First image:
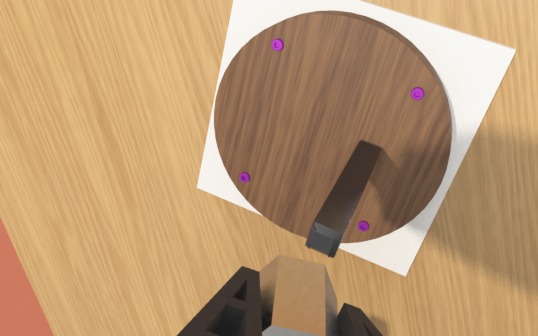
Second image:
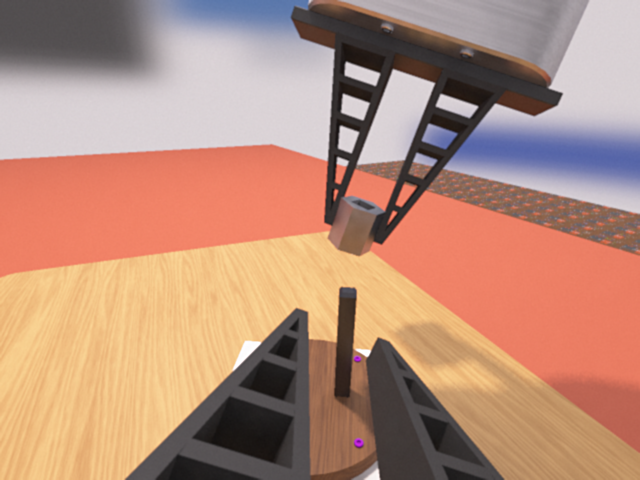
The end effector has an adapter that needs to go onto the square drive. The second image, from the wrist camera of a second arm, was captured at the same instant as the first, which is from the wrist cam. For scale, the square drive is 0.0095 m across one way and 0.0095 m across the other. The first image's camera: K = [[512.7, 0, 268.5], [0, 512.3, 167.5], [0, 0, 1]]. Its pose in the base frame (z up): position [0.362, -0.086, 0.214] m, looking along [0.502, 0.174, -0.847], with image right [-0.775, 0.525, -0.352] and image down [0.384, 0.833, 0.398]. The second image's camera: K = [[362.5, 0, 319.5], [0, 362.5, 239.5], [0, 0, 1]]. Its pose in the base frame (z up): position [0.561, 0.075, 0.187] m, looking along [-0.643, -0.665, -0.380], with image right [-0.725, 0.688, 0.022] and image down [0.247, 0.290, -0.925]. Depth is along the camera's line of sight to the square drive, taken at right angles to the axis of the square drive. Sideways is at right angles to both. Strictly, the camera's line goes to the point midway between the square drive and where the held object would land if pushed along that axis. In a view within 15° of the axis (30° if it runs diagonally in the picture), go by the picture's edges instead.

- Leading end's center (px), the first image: (293, 288)
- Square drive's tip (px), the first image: (321, 243)
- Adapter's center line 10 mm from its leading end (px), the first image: (291, 318)
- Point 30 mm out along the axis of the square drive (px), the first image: (289, 307)
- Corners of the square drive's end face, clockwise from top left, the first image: (313, 227), (338, 238), (330, 258), (306, 248)
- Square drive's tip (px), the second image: (348, 289)
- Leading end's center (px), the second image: (348, 245)
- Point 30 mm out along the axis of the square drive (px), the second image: (351, 237)
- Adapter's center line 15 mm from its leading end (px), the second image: (358, 218)
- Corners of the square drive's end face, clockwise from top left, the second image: (340, 285), (355, 286), (355, 294), (340, 293)
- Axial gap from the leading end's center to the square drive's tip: 24.8 mm
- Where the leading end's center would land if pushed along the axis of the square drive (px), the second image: (345, 288)
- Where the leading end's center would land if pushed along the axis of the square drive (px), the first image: (319, 237)

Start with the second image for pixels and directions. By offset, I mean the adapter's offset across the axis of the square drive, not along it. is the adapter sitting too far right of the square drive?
no

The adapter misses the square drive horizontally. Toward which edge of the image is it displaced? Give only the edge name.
left

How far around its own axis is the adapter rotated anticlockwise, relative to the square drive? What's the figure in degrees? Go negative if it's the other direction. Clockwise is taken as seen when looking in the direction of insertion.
-28

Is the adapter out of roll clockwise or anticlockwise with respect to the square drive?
Clockwise

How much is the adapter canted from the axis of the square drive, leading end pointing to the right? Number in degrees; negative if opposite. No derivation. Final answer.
-16

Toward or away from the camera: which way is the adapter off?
Away from the camera

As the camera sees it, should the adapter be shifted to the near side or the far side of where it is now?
the near side

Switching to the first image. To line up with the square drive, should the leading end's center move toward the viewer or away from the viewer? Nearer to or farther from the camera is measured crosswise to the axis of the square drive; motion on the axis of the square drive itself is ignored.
Away

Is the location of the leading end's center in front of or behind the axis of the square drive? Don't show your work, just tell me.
In front

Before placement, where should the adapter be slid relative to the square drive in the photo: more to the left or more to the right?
It should be slid more to the right.

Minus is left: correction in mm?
1.4 mm
